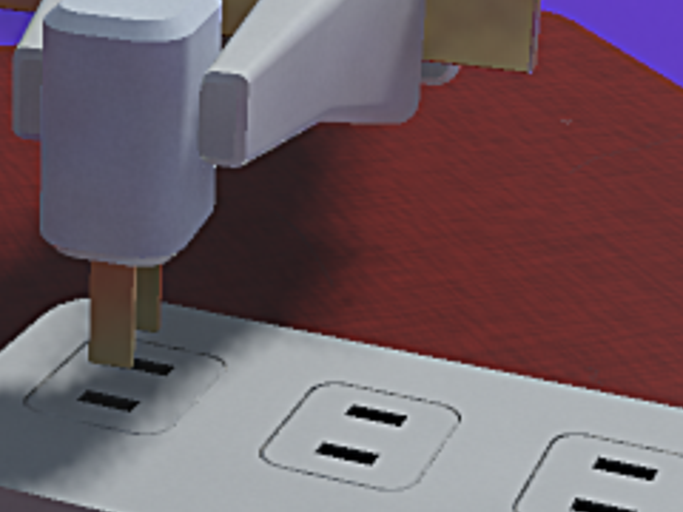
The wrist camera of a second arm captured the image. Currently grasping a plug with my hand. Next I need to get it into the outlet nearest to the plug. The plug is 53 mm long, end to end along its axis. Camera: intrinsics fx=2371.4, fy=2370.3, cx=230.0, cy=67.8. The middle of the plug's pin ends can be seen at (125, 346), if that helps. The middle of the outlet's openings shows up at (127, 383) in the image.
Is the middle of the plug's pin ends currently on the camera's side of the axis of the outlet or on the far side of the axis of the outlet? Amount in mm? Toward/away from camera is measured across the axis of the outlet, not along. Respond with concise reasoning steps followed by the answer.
Lower end at (125, 346), outlet at (127, 383)
Gap along the axis ≈ 6.3 mm
Pushed straight in, it lands at (124, 386)
Its miss has a component of 3.1 px towards the camera
Scale that way ≈ 3.1 px/mm
Offset = 3.1 / 3.1 = 1.0 mm
So: camera's side, 1.0 mm
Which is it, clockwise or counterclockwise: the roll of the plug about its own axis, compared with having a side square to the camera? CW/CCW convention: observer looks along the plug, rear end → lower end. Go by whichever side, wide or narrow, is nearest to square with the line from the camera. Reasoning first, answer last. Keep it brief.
Across its lower end, its midline runs from (104, 343) to (145, 350)
Square to the camera, that would run from (103, 346) to (146, 347)
So it's rolled about 17° clockwise
So: clockwise
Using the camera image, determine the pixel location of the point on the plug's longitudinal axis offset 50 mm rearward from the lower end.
(133, 16)
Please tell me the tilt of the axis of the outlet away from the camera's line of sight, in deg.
64 deg
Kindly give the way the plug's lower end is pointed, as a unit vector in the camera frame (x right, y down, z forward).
[-0.04, 0.95, 0.32]
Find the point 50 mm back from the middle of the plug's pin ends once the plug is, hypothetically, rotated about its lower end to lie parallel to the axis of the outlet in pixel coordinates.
(133, 16)
